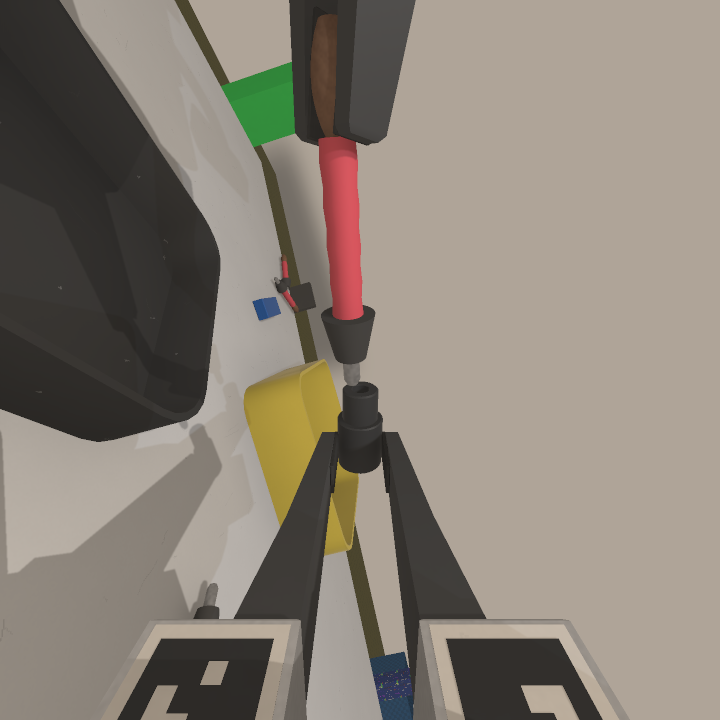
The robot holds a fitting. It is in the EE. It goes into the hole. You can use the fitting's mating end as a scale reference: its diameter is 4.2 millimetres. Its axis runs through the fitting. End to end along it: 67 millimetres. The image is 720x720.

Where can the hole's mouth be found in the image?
(360, 388)
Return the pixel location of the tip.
(352, 383)
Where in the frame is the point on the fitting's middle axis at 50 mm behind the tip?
(337, 150)
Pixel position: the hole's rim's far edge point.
(360, 384)
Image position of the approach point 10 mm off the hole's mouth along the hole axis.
(360, 354)
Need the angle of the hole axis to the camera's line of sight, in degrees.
63°
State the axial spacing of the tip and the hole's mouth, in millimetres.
3.9 mm
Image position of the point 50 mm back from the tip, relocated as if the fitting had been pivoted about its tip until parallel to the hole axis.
(352, 155)
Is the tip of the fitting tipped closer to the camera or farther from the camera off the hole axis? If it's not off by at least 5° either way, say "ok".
Farther
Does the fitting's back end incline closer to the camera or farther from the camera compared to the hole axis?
Closer
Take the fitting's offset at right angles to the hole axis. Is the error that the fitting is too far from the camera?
No
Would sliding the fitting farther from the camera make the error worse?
No
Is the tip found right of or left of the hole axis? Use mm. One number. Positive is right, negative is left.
-2.1
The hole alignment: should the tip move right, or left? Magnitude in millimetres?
Right, 2.1 mm
